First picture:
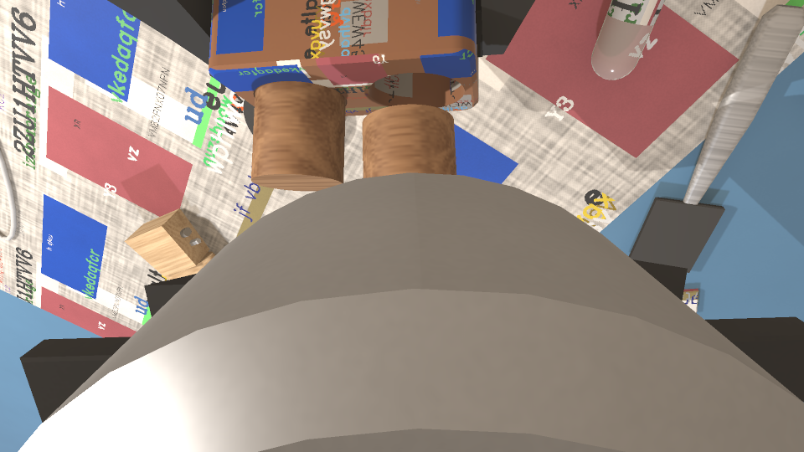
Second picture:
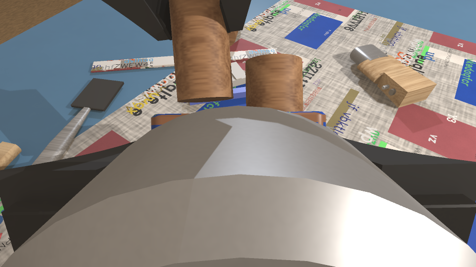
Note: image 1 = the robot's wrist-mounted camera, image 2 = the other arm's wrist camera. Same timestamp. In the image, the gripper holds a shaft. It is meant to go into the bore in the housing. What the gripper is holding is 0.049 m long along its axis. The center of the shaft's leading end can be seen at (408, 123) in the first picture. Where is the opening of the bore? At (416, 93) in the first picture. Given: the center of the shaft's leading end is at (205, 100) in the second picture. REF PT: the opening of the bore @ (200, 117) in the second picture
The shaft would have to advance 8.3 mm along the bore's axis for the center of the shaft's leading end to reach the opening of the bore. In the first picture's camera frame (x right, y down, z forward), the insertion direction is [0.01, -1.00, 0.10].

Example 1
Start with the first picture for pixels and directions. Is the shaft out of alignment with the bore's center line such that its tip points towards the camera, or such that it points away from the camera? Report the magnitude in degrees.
Away, 4 degrees
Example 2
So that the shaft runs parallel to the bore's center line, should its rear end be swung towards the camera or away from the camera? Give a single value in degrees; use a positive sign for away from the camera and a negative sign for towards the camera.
4
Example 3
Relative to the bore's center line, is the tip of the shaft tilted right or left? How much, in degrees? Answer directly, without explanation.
Left, 3 degrees
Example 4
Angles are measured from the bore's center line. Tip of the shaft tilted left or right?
Left
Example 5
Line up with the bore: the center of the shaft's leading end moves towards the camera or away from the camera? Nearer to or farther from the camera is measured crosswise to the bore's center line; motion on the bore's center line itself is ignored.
Towards
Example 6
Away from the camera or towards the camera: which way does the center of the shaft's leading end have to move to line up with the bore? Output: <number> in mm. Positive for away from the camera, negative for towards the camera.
-2
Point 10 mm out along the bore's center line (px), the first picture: (416, 127)
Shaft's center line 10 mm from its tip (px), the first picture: (409, 157)
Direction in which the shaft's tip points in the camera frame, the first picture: [-0.03, -0.99, 0.17]
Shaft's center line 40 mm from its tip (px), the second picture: (198, 14)
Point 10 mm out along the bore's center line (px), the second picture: (199, 96)
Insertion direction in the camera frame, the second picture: [0.02, 1.00, -0.01]
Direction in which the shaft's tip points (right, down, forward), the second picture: [0.07, 1.00, 0.05]
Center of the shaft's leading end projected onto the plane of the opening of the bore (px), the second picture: (206, 117)
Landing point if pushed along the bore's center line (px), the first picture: (408, 95)
